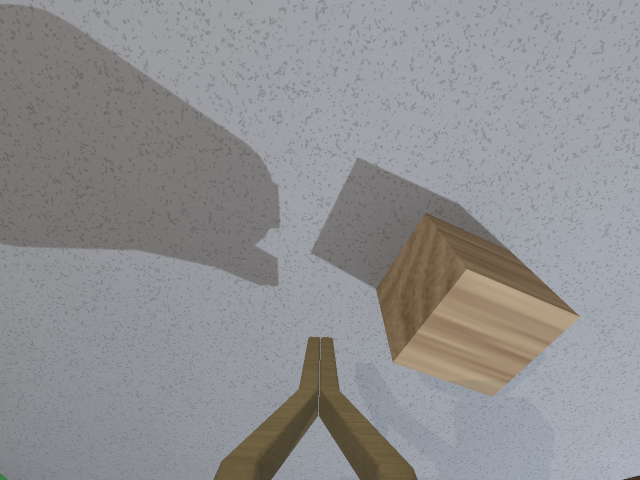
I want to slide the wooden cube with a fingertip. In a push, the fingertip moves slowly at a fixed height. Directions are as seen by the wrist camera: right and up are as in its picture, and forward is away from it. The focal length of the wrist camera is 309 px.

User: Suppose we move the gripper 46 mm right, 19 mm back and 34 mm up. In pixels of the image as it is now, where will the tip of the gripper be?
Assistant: (453, 273)

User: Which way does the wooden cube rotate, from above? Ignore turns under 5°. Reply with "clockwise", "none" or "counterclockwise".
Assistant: clockwise
